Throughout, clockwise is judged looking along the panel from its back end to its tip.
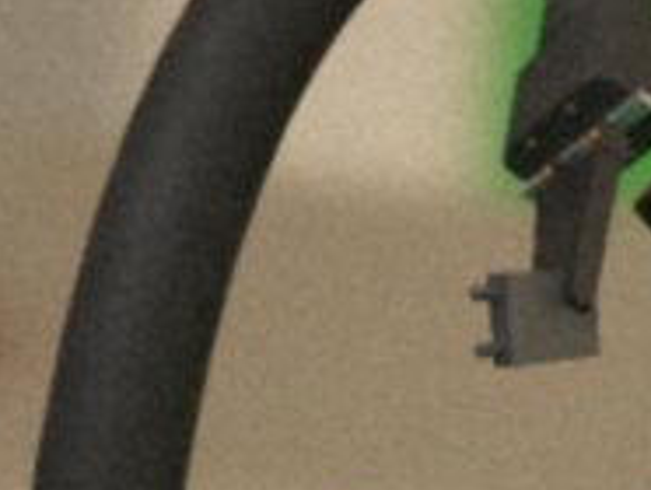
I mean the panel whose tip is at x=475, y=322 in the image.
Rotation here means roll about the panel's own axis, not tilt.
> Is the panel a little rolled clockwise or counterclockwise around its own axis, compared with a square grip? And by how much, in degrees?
19.6° counterclockwise
